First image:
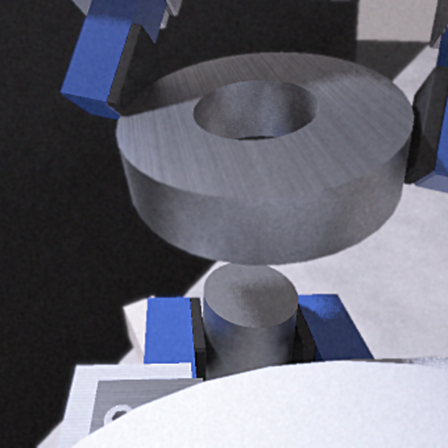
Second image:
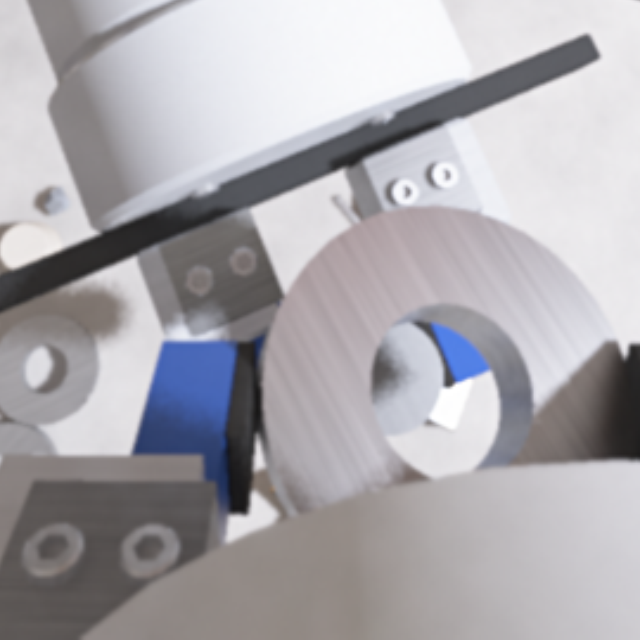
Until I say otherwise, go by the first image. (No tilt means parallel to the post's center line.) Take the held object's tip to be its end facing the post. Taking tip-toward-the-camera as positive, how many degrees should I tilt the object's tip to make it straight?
11 degrees
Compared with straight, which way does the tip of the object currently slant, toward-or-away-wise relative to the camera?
Away from the camera
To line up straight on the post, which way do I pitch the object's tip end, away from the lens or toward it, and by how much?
Toward the lens, 11°
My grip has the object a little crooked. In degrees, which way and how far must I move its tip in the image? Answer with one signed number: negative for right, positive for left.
6°
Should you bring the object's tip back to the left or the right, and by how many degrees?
The left, 6°
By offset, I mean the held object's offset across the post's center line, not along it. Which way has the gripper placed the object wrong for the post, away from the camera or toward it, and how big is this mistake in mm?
Away from the camera, 1 mm.
